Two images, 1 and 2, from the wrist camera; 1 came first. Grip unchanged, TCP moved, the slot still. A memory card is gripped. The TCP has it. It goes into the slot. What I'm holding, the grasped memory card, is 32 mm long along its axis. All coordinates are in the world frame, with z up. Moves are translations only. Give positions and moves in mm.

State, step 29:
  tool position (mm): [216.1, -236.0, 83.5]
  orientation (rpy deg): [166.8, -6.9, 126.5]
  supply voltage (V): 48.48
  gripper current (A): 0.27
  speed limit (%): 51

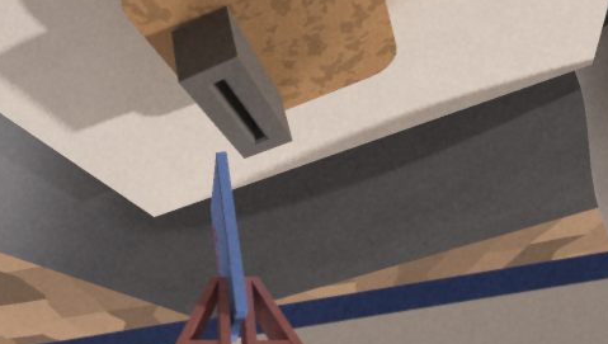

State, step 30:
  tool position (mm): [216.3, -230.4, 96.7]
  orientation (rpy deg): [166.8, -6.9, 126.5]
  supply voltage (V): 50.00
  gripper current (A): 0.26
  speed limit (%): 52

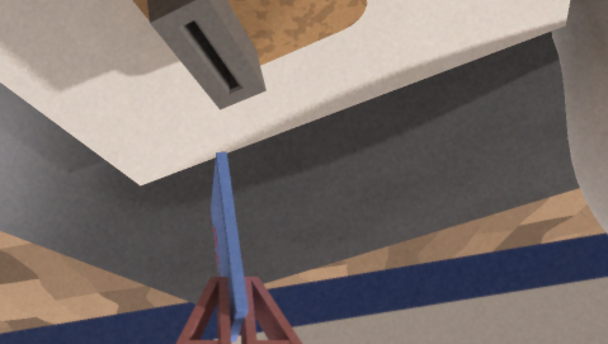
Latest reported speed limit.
52%
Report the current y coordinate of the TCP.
-230.4
